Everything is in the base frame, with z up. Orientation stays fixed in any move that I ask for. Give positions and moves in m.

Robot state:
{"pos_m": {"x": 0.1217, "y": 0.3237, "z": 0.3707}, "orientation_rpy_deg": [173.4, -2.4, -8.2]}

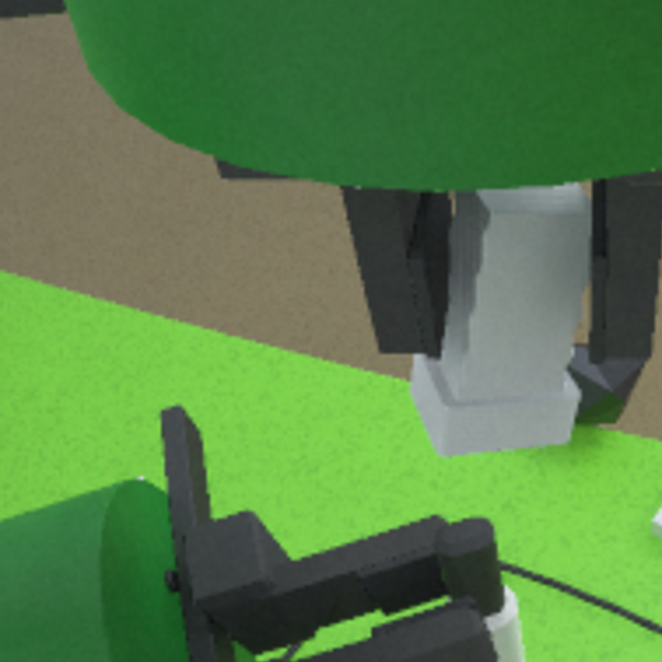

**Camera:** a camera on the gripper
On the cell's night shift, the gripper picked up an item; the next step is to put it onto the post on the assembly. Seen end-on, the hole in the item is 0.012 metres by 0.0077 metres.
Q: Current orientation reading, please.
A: [173.4, -2.4, -8.2]

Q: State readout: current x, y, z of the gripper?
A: {"x": 0.1217, "y": 0.3237, "z": 0.3707}
